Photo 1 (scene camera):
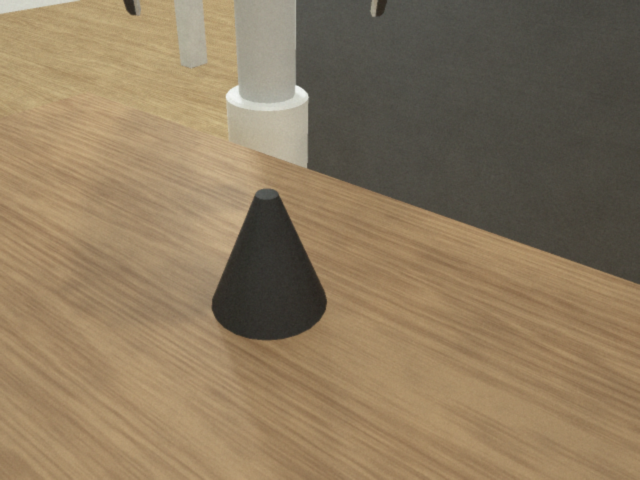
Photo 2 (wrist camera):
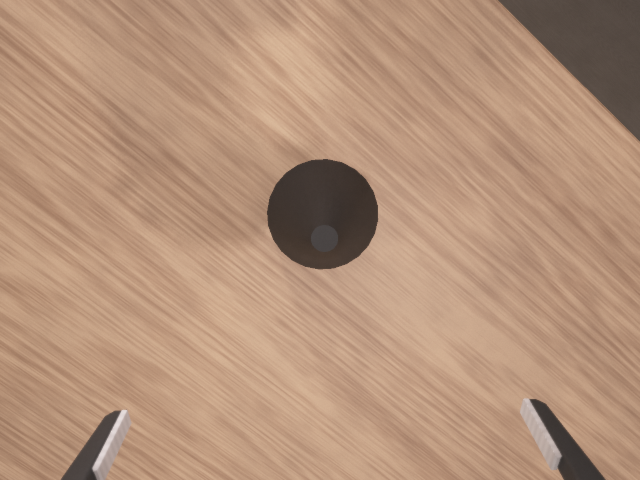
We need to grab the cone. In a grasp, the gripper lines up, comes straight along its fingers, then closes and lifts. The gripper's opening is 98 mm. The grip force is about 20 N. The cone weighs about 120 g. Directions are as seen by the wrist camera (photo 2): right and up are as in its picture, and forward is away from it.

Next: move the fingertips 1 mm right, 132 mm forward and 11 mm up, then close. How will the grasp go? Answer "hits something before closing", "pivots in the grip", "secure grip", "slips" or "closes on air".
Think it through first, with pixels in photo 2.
Open fingertips: (236, 298) and (410, 293)
Their height above the table: 46 mm
Way in: clear.
Between the pads: nothing. They close 22 mm to the side of it.
Answer: closes on air

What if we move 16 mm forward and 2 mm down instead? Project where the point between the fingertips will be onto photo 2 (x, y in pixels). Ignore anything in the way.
(324, 396)

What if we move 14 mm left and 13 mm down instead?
(268, 461)

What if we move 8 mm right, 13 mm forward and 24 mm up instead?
(354, 307)

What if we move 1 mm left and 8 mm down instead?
(320, 442)

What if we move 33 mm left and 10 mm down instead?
(192, 451)

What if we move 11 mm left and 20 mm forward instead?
(286, 383)

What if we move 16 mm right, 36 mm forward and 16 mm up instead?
(371, 320)

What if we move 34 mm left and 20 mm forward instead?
(211, 383)
